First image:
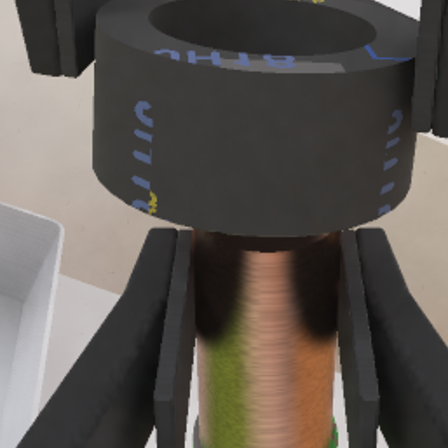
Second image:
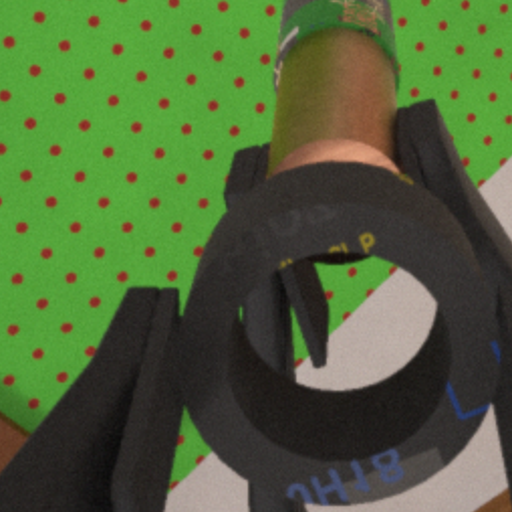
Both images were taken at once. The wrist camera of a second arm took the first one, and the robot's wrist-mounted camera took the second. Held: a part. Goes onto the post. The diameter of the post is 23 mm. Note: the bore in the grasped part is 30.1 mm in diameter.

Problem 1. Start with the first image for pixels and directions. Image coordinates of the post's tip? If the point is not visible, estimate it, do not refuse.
[267, 203]

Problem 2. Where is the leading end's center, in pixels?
[252, 163]

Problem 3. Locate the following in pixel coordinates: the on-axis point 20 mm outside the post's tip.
[268, 88]

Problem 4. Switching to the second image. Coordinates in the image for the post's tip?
[335, 203]

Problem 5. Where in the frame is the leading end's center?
[338, 298]

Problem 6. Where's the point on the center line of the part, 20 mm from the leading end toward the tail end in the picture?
[339, 358]

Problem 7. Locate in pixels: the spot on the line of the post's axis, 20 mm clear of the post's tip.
[335, 274]

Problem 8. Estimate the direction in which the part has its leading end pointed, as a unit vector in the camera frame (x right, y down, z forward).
[-0.04, -0.20, 0.98]

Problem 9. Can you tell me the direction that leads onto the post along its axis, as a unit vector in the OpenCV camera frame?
[-0.03, -0.39, 0.92]

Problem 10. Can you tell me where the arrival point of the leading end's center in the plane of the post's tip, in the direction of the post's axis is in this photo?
[338, 251]

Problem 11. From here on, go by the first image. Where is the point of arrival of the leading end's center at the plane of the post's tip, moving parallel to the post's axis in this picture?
[252, 239]

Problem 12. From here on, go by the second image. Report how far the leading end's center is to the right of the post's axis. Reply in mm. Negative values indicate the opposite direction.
+0.4

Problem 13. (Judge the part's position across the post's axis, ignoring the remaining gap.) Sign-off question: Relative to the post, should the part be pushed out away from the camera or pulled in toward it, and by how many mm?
In toward the camera, 8.9 mm

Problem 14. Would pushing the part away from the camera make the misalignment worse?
Yes

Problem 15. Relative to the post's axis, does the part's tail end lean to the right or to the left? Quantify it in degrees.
Right, 1°

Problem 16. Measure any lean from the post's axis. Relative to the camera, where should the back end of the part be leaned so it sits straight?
Away from the camera

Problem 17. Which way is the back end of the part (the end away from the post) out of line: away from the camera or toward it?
Toward it

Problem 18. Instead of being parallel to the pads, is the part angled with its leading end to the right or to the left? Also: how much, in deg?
Left, 1°

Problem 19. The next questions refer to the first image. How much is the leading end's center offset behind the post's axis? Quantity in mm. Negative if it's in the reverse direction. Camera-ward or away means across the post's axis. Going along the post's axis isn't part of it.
-8.6

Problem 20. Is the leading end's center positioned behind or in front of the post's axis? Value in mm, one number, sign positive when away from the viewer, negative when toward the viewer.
-8.6

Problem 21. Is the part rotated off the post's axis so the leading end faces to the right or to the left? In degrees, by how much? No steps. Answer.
Left, 4°

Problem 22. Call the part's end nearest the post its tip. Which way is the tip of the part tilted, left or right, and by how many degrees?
Left, 4 degrees
